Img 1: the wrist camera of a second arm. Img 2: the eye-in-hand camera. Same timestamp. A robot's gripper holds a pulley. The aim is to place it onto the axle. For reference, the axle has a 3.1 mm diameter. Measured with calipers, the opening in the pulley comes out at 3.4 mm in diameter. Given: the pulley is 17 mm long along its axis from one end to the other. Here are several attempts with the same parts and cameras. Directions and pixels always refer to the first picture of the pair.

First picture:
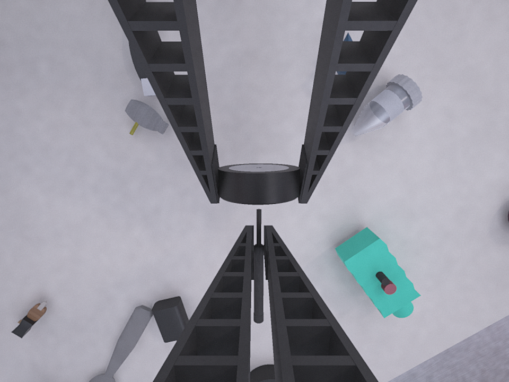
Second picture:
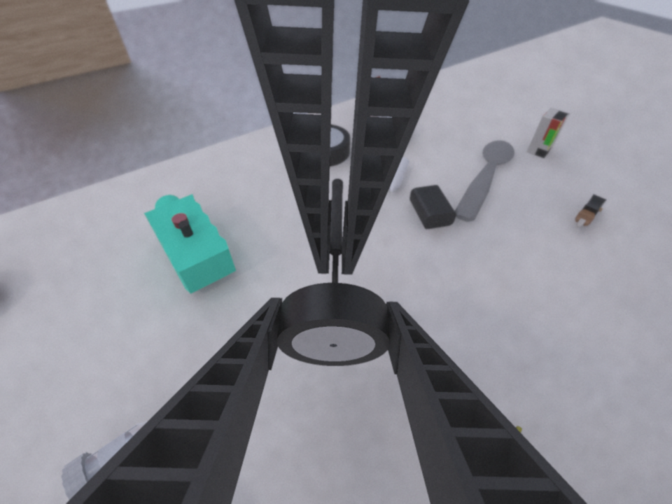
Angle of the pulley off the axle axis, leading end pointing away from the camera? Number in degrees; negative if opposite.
1

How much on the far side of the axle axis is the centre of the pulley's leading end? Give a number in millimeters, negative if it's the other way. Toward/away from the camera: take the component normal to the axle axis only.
1.9

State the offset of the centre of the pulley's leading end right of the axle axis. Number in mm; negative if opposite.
0.0

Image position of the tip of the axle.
(258, 209)

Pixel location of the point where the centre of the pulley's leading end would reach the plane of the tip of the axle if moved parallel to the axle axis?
(258, 208)

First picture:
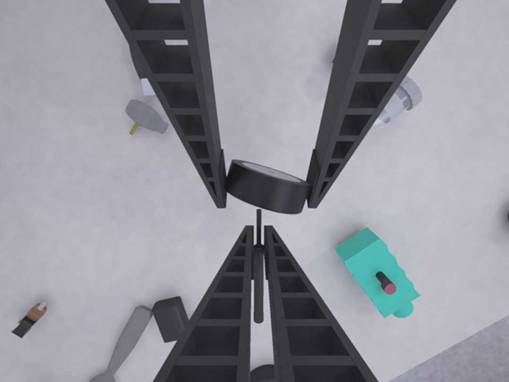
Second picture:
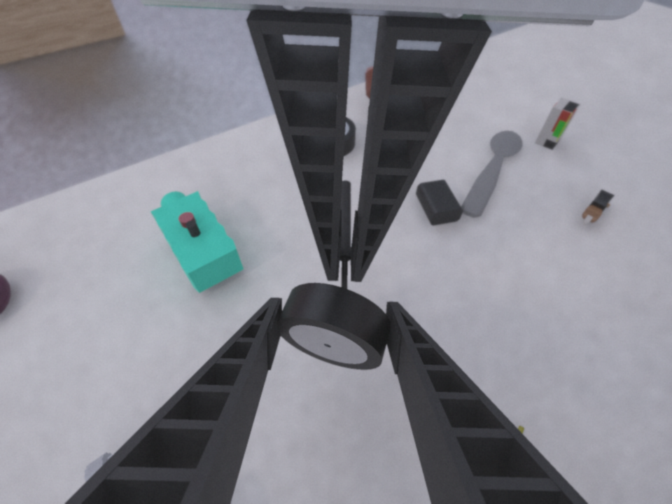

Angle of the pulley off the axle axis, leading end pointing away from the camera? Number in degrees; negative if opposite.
0

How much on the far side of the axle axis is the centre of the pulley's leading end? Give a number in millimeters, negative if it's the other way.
-2.5

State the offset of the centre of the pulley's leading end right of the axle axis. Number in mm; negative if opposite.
2.2

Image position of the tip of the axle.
(258, 209)

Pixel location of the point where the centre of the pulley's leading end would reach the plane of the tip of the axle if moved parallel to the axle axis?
(262, 210)

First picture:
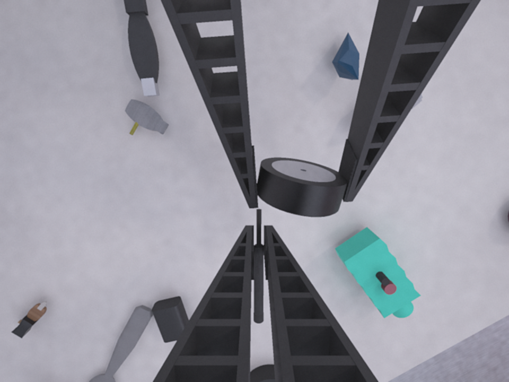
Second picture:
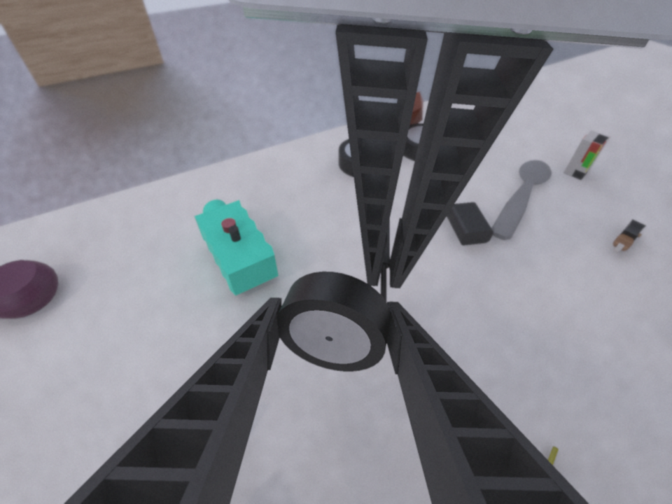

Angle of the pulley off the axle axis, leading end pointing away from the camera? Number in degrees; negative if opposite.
10

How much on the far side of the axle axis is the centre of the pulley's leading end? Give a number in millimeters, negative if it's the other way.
-5.2

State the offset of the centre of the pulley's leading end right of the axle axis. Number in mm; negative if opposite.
21.9

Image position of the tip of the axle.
(258, 209)

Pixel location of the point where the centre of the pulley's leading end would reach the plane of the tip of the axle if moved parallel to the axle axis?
(296, 212)

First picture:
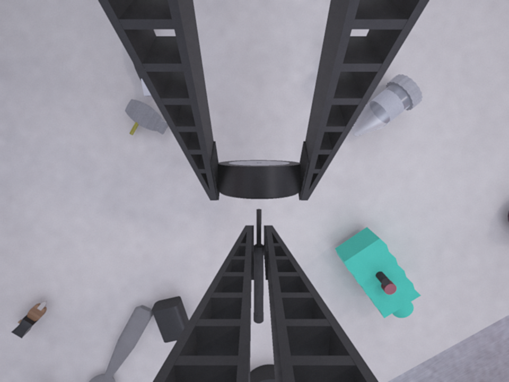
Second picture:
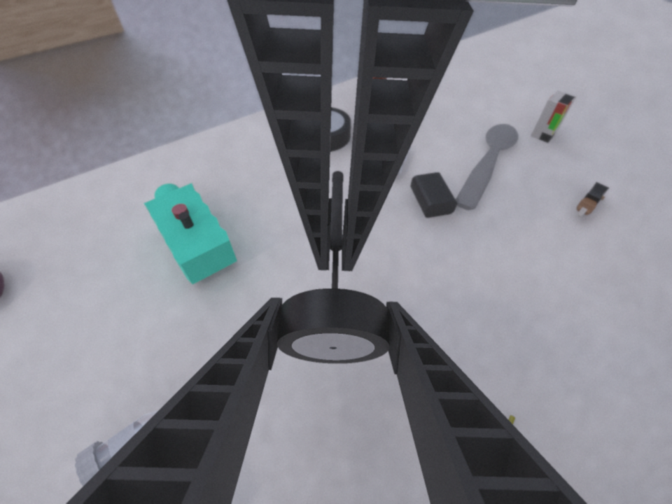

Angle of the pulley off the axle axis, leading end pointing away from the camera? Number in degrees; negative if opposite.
0

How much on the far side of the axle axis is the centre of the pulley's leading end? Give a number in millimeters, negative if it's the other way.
0.0

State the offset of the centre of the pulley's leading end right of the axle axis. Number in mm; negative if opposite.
0.0

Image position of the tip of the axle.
(258, 209)

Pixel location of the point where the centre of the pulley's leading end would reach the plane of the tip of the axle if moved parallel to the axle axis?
(258, 209)
